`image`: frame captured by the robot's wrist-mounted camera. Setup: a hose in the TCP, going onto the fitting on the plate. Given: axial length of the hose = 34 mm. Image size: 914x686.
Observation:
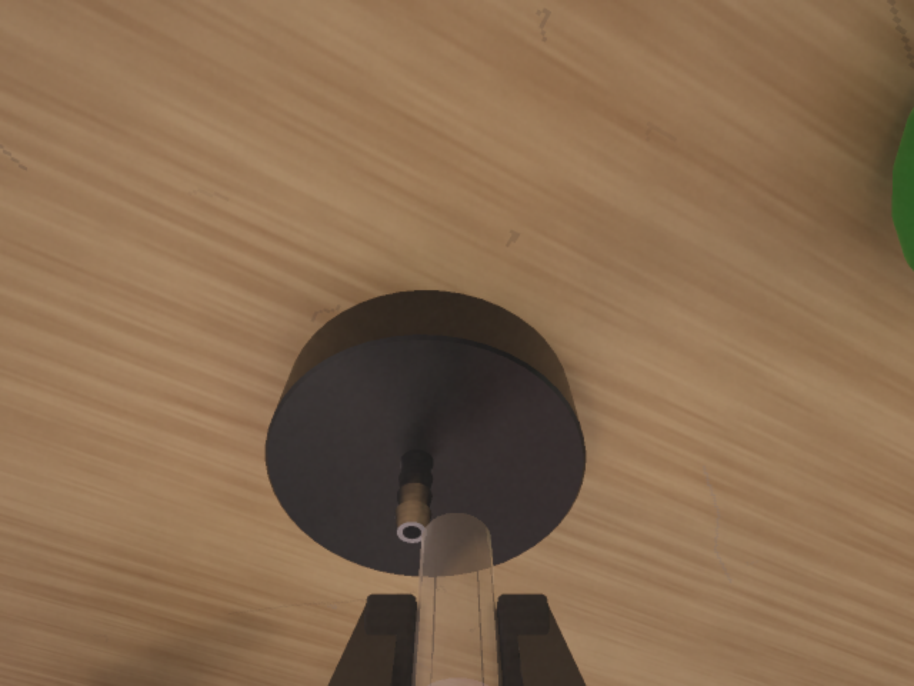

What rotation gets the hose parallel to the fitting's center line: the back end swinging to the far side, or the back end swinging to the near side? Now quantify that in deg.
Far side, 8°

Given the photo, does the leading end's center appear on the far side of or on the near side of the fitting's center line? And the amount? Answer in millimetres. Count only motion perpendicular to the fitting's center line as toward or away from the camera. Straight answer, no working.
0.0 mm
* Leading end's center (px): (456, 539)
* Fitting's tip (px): (411, 532)
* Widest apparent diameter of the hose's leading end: 69 px
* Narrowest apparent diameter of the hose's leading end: 55 px
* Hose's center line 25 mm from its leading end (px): (457, 654)
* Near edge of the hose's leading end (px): (457, 511)
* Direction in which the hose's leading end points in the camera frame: [-0.01, -0.39, 0.92]
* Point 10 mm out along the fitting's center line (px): (408, 577)
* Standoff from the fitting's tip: 1.5 mm
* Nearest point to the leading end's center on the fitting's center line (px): (411, 538)
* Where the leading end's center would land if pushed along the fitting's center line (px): (456, 533)
